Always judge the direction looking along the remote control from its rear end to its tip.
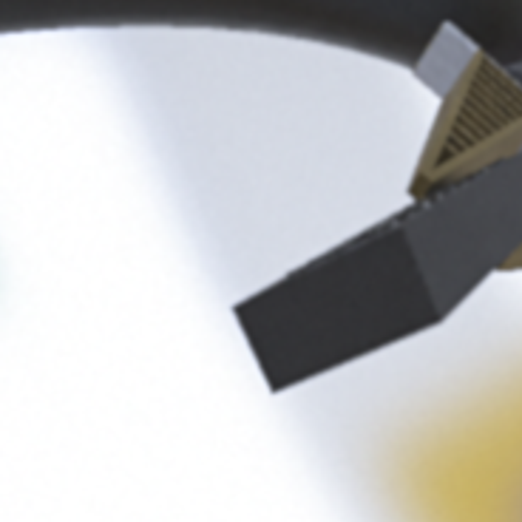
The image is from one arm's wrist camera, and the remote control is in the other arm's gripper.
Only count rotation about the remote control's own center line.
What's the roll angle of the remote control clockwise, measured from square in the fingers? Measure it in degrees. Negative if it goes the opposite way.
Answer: -27.9
